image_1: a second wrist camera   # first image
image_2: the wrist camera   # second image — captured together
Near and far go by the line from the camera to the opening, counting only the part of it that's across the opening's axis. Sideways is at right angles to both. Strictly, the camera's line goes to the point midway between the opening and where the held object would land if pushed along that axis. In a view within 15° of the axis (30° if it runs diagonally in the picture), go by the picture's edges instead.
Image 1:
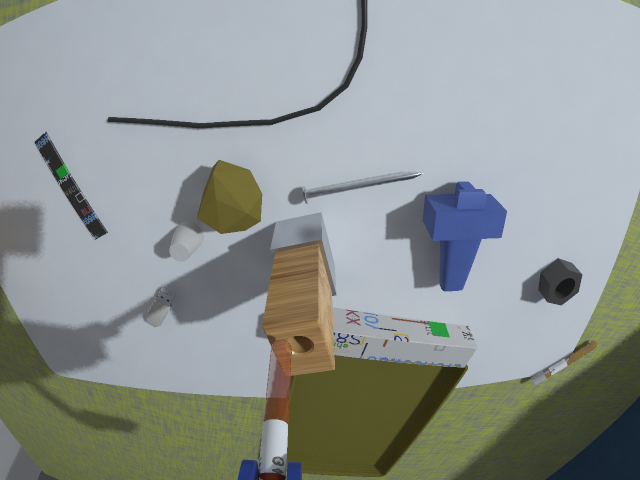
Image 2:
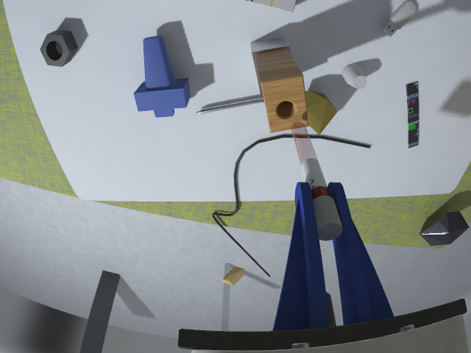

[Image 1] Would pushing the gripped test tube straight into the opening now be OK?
No. Shift the gripped test tube 7.6 mm right and 6.9 mm away from the camera. Then guide it straight in.
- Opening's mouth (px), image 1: (299, 346)
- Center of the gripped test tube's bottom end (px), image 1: (282, 342)
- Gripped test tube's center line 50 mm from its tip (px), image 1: (273, 449)
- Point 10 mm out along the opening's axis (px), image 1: (298, 362)
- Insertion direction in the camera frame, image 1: [0.00, -0.51, 0.86]
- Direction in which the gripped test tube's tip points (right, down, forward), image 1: [-0.01, -0.54, 0.84]
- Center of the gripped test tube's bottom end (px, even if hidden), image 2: (297, 125)
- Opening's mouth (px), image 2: (286, 110)
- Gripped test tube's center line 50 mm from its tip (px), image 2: (314, 178)
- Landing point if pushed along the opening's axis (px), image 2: (295, 121)
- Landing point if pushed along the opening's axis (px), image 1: (282, 333)

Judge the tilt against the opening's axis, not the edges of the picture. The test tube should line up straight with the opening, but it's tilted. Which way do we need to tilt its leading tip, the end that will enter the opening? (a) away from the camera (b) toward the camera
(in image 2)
b

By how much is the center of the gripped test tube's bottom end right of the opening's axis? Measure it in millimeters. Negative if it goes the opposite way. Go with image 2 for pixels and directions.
3.5

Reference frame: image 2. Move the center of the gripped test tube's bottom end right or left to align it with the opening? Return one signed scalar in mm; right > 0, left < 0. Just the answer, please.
-3.5
